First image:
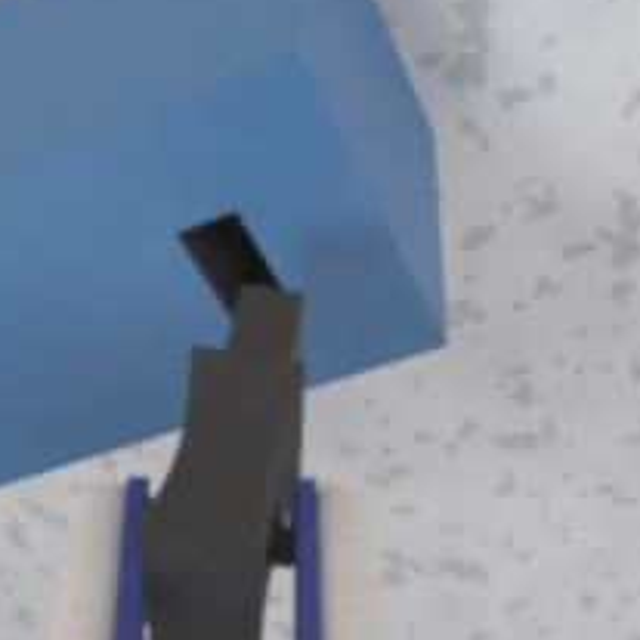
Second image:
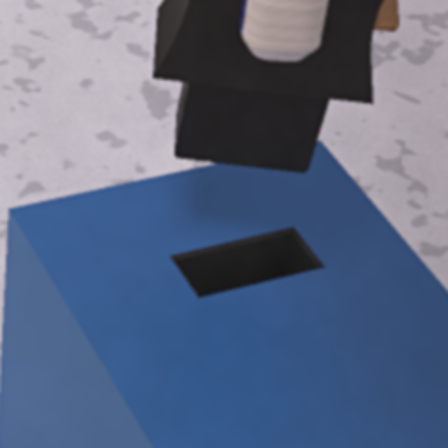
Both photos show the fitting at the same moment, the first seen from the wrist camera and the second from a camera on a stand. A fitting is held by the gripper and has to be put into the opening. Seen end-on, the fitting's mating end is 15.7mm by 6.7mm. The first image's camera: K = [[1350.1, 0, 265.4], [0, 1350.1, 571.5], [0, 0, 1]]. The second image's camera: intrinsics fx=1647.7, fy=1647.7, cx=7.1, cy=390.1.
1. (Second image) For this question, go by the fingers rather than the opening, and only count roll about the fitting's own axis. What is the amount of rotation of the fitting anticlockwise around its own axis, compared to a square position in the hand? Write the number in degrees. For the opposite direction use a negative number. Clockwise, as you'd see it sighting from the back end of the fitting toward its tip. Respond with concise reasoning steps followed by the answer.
Across its tip, its midline runs from (177, 139) to (303, 153)
Square in the fingers, that would run from (177, 138) to (303, 154)
So it's rolled about 0°
Answer: 0

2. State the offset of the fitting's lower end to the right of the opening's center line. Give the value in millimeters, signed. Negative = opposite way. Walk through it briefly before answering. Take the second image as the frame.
Tip at (240, 146), opening at (247, 261)
Gap along the axis ≈ 13.6 mm
Pushed straight in, it lands at (224, 235)
Its miss has a component of 26.8 px to the left
Scale that way ≈ 8.24 px/mm
Offset = 26.8 / 8.24 = 3.3 mm
Answer: -3.3

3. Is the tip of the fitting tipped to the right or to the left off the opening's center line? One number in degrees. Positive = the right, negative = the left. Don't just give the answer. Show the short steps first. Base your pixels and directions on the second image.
Tip at (240, 146)
10 mm back along its center line: (256, 84)
If it were straight, that would be at (252, 75)
The difference has a component of 5.0 px to the right
At about 8.92 px/mm, that's 5.0 / 8.92 = 0.6 mm
Its back end leans asin(0.6 / 10) = 3° that way, so its tip points to the left
Answer: -3

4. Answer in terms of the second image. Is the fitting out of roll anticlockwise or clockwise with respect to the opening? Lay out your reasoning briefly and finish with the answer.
Across its tip, its midline runs from (177, 139) to (303, 153)
Matched to the opening, that would run from (182, 160) to (296, 132)
So it's rolled about 27° clockwise
Answer: Clockwise

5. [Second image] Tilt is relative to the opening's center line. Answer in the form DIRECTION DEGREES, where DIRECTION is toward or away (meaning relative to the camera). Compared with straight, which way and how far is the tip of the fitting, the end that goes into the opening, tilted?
away 8

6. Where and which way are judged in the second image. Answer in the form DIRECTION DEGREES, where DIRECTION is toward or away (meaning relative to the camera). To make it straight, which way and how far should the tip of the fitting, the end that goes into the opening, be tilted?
toward 8

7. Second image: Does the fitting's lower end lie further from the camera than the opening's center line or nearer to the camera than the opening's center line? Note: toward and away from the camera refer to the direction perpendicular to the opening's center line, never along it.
Further
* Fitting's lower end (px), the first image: (274, 338)
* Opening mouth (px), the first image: (239, 275)
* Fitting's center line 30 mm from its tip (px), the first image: (217, 553)
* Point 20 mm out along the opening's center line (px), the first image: (229, 396)
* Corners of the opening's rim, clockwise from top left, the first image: (180, 235), (234, 214), (294, 313), (242, 331)
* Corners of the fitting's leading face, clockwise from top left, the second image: (178, 119), (303, 134), (303, 173), (176, 158)
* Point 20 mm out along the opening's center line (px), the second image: (272, 127)
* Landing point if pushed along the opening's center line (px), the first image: (278, 258)
